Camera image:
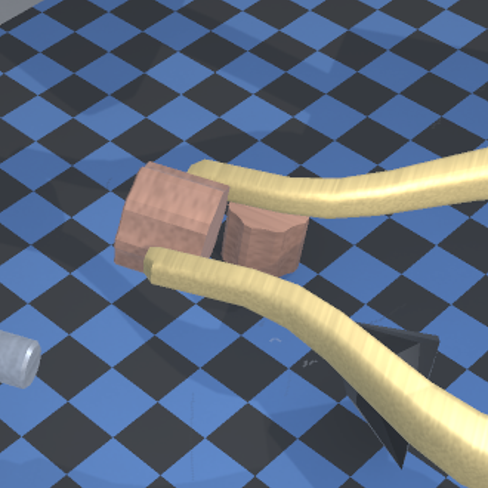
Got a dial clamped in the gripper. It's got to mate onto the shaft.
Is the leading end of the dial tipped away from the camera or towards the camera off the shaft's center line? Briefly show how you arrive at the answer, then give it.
If it were straight, the dial would be seen about 77° from end-on
It's seen about 80° from end-on
Its tail end leans 80 - 77 = 3° away from the camera, so its leading end points towards the camera
Answer: Towards
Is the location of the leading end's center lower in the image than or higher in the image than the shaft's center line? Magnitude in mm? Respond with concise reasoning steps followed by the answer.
Leading end at (131, 212), shaft at (32, 365)
Gap along the axis ≈ 3.9 mm
Pushed straight on, it lands at (110, 207)
Its miss has a component of 172.9 px up in the image
Scale that way ≈ 5.95 px/mm
Offset = 172.9 / 5.95 = 29.1 mm
Answer: 29.1 mm higher
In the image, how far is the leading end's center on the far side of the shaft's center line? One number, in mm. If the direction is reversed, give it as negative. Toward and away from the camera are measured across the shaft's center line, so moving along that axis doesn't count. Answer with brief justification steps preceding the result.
Leading end at (131, 212), shaft at (32, 365)
Gap along the axis ≈ 3.9 mm
Pushed straight on, it lands at (110, 207)
Its miss has a component of 33.2 px away from the camera
Scale that way ≈ 1.51 px/mm
Offset = 33.2 / 1.51 = 22.0 mm
Answer: +22.0
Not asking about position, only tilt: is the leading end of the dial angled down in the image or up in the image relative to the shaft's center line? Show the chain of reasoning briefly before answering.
Leading end at (131, 212)
10 mm back along its center line: (184, 229)
If it were straight, that would be at (185, 226)
The difference has a component of 2.9 px down in the image
At about 5.88 px/mm, that's 2.9 / 5.88 = 0.5 mm
Its tail end leans asin(0.5 / 10) = 3° that way, so its leading end points up in the image
Answer: Up
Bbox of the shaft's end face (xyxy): [24, 345, 41, 386]
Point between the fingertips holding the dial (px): (168, 217)
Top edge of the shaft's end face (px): (38, 345)
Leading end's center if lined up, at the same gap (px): (55, 372)
